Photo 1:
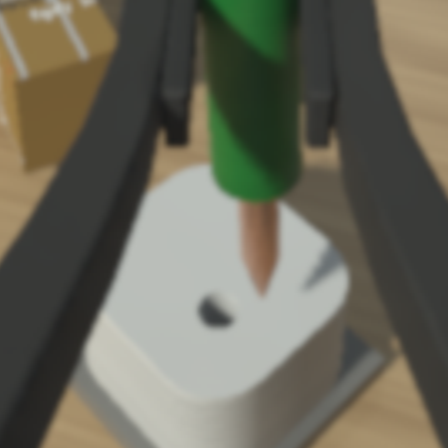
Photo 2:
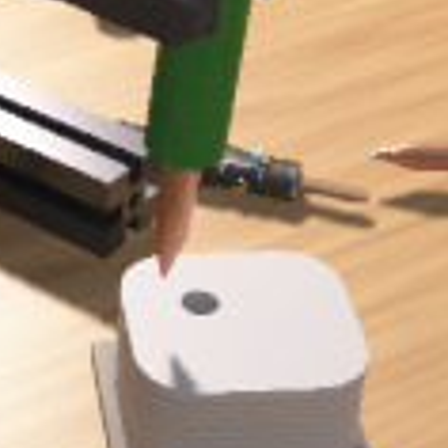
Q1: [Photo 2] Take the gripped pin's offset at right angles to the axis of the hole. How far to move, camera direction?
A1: 3 mm away from the camera.
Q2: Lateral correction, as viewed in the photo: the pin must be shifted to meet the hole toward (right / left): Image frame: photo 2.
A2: Right
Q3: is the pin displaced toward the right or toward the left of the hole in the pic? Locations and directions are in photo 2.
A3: toward the left
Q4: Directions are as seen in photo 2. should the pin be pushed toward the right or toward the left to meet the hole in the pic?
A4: toward the right
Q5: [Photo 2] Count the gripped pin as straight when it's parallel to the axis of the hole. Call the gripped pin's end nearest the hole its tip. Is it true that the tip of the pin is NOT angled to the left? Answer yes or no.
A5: no
